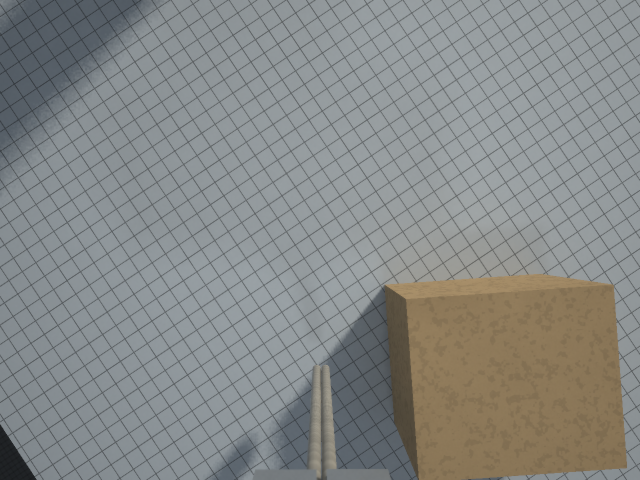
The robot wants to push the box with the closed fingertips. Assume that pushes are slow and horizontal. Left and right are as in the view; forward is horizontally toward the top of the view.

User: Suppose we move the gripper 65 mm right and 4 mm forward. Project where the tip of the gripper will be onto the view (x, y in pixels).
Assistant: [470, 369]

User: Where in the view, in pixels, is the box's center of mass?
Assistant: [488, 363]

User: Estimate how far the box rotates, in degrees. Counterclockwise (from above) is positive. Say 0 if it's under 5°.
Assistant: 0

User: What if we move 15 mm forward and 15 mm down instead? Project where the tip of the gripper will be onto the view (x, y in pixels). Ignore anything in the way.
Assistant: [321, 334]

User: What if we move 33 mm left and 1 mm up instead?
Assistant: [245, 379]

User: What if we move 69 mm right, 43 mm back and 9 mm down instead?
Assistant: [471, 463]
